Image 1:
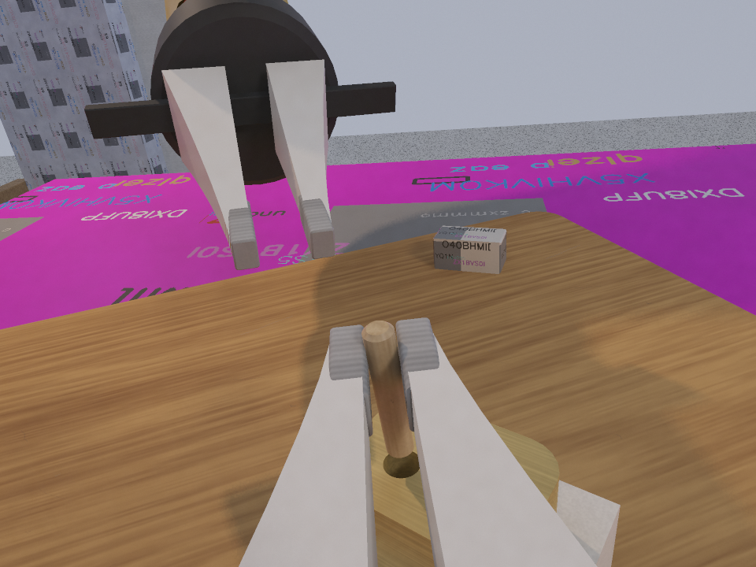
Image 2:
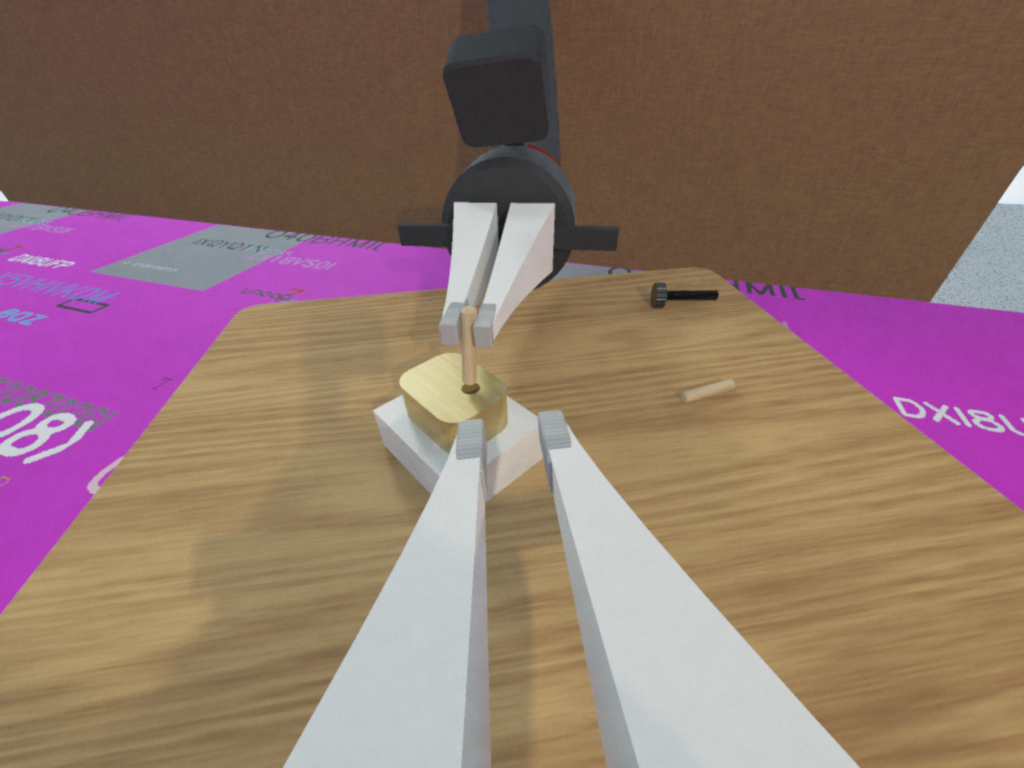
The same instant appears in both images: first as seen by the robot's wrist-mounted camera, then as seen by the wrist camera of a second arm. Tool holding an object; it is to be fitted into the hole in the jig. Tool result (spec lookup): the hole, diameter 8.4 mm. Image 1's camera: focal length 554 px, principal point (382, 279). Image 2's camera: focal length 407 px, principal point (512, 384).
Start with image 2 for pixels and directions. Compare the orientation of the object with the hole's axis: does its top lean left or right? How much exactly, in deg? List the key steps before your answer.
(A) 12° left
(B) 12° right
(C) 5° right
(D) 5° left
Tip at (469, 382)
30 mm back along its center line: (468, 317)
If it were straight, that would be at (462, 320)
The difference has a component of 6.9 px right
At about 2.64 px/mm, that's 6.9 / 2.64 = 2.6 mm
Its top leans asin(2.6 / 30) = 5° that way, so its tip points left
=> C
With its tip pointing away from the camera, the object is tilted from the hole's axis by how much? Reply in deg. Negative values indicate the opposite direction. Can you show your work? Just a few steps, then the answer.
If it were straight, the object would be seen about 52° from end-on
It's seen about 56° from end-on
Its top leans 56 - 52 = 4° away from the camera, so its tip points toward the camera
=> -4
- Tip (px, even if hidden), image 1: (400, 449)
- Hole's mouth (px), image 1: (402, 463)
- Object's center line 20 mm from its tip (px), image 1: (387, 382)
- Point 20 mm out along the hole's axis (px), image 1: (394, 391)
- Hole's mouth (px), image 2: (470, 388)
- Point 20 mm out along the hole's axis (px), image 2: (466, 349)
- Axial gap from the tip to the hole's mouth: 3.6 mm
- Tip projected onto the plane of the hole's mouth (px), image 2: (470, 389)
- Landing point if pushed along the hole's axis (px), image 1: (401, 461)
